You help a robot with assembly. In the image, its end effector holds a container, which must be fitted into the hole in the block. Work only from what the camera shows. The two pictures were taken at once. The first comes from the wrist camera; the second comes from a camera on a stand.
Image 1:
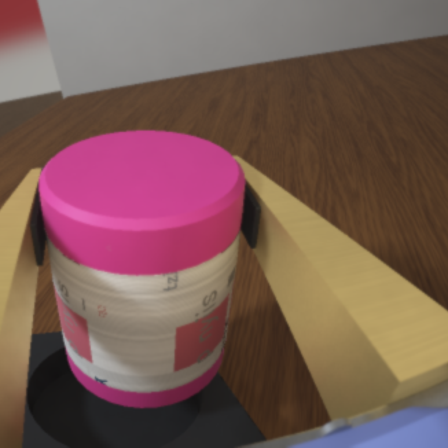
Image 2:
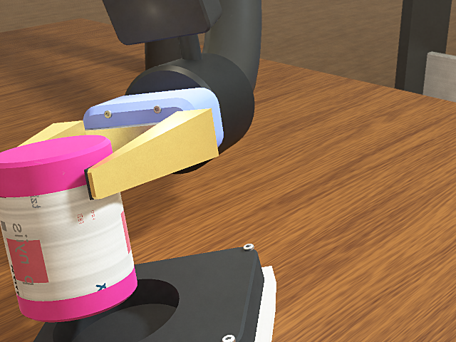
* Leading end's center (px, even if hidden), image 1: [145, 347]
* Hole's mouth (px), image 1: [114, 388]
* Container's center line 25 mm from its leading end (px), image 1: [144, 303]
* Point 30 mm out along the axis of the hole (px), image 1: [113, 332]
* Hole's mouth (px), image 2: [116, 314]
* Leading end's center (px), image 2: [80, 297]
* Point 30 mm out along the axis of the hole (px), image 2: [98, 265]
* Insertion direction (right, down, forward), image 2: [0.25, 0.90, 0.35]
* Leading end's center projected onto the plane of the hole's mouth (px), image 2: [89, 323]
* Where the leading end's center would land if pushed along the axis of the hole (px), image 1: [144, 375]

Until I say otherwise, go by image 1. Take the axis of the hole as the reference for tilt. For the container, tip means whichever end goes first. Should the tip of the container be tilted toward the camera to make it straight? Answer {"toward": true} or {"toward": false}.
{"toward": true}

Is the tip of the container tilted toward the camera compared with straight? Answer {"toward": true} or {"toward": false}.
{"toward": false}

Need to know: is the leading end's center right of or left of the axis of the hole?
Right

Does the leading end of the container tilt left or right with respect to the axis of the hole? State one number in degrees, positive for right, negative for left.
2

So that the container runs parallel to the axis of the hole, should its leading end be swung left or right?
Left

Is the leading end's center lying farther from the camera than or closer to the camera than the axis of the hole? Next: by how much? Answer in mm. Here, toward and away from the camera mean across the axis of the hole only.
8.2 mm farther

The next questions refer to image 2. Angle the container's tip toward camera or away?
away

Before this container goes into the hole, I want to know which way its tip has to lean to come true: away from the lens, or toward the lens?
Away from the lens
